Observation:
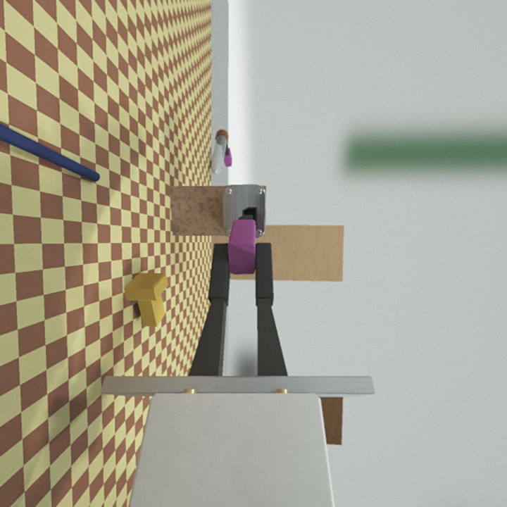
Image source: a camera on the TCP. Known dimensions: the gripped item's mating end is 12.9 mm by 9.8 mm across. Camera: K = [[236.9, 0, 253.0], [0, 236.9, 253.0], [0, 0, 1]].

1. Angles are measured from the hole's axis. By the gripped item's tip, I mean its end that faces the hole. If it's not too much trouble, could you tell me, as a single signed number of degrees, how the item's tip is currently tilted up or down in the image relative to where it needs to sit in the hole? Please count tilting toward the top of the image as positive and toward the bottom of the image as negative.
+18°
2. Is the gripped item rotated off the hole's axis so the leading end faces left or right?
Left
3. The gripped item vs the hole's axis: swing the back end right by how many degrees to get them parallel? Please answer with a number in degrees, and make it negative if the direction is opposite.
-3
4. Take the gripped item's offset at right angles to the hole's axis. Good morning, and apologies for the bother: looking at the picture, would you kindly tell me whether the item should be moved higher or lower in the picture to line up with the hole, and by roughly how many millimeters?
Higher, by 3.2 mm
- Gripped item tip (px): (245, 223)
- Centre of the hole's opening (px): (249, 216)
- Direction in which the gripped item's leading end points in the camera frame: [0.01, -0.49, 0.87]
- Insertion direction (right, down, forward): [0.06, -0.21, 0.98]
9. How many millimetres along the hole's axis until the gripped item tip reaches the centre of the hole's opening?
Unclear when looking along the axis: roughly 27 to 48 mm. A side view would settle it.
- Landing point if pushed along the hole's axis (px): (249, 220)
